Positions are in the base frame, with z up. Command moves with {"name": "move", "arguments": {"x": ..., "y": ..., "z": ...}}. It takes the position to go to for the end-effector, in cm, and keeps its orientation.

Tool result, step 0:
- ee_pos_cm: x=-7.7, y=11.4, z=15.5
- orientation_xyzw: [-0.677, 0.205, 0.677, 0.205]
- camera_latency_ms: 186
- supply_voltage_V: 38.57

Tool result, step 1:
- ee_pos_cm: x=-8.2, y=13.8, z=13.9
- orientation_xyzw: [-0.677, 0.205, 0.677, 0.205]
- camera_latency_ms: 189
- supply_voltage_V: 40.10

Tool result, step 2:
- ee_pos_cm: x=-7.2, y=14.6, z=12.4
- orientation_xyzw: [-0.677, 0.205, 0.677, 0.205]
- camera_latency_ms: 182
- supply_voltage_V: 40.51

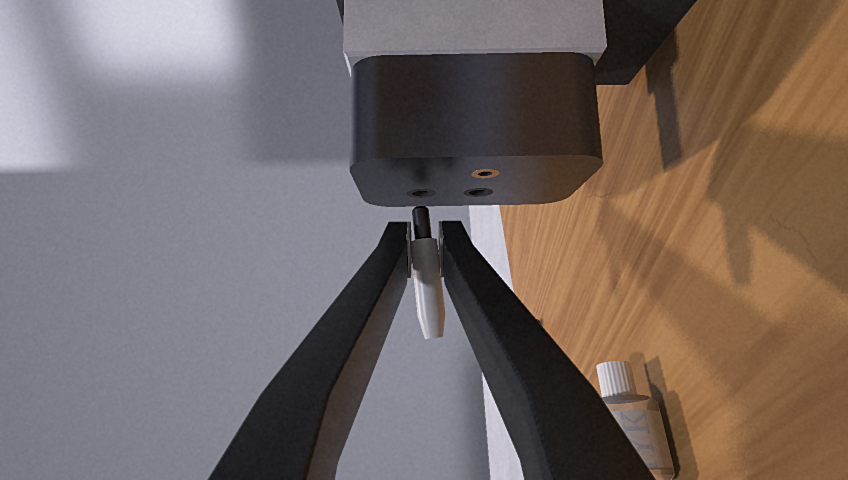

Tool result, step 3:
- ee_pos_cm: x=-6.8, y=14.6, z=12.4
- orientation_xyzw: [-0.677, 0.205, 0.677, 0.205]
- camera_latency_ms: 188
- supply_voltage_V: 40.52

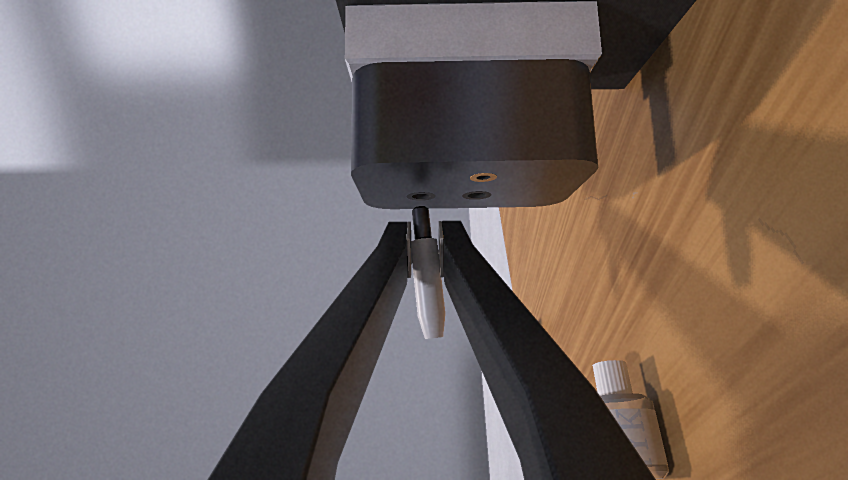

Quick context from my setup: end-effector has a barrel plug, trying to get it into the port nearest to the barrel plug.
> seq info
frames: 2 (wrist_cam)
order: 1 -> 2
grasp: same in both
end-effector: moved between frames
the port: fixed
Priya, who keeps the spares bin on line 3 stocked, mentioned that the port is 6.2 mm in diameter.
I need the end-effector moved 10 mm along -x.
{"name": "move", "arguments": {"x": -7.8, "y": 14.6, "z": 12.4}}
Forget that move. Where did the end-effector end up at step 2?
x=-7.2, y=14.6, z=12.4
